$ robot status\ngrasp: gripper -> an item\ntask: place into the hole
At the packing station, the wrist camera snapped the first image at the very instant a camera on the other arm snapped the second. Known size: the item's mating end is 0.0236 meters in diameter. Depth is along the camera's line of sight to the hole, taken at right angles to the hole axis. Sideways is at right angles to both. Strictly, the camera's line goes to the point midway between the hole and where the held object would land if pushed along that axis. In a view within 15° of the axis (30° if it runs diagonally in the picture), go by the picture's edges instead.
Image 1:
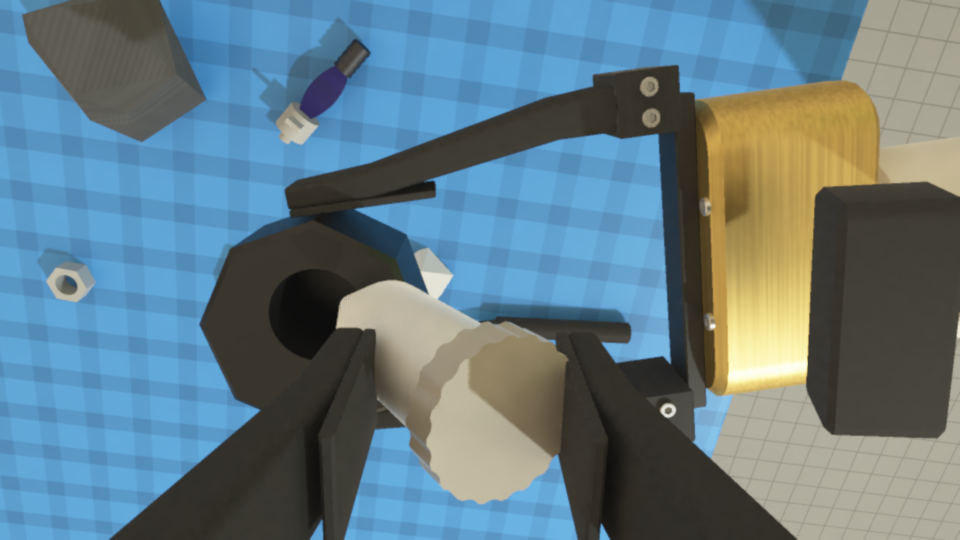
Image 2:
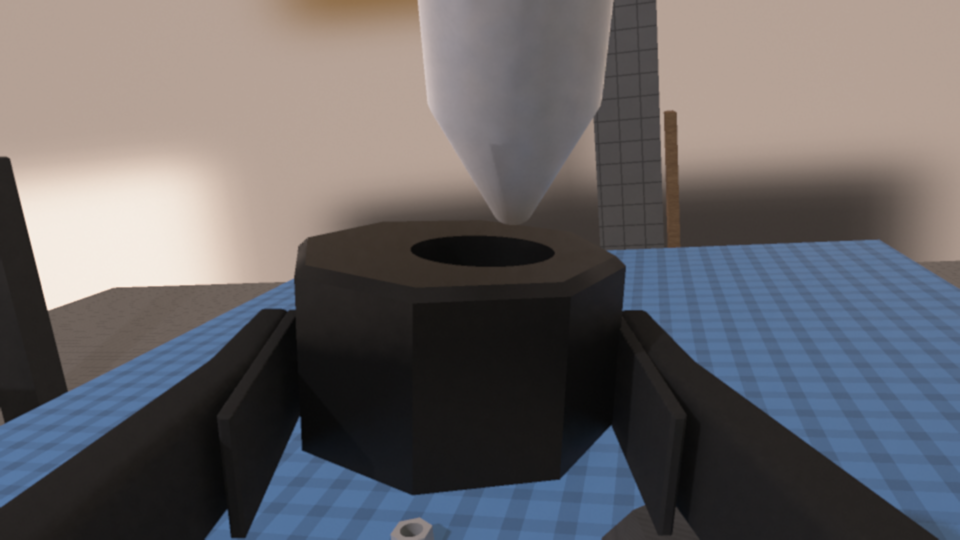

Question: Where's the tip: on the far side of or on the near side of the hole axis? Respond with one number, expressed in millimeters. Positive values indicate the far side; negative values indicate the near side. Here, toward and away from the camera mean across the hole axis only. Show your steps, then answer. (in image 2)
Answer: Image 2: tip at (512, 212), hole at (482, 249)
Image 1: tip at (350, 306), hole at (317, 315)
Let g be the gap along the axis, d the offset away from image 2's camera, and s the offset to the right in image 2
s ≈ 4.8 mm
In image 2 it looks 6.0 mm out along the axis: 0.98 g + 0.22 d = 6.0
In image 1 it looks 5.5 mm across the axis (right is positive): -0.78 d - 0.62 s = 5.5
Solving: g = 8.6 mm, d = -10.9 mm
Answer: -10.9

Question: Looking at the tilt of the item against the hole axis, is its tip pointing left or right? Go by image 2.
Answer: Right

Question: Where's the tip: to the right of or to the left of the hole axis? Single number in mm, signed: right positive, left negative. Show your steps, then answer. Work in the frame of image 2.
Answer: Tip at (512, 212), hole at (482, 249)
Gap along the axis ≈ 8.5 mm
Pushed straight in, it lands at (510, 265)
Its miss has a component of 28.6 px right
Scale that way ≈ 5.91 px/mm
Offset = 28.6 / 5.91 = 4.8 mm
Answer: 4.8

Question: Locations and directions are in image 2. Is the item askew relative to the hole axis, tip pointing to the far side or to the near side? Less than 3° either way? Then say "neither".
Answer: Far side
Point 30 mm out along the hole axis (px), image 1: (287, 361)
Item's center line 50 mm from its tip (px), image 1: (449, 378)
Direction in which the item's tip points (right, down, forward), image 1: [-0.52, -0.23, 0.82]
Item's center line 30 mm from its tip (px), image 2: (514, 30)
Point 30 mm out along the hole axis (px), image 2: (487, 73)
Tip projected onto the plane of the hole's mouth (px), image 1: (356, 295)

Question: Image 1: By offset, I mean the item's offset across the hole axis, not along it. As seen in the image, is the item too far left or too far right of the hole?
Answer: Too far right
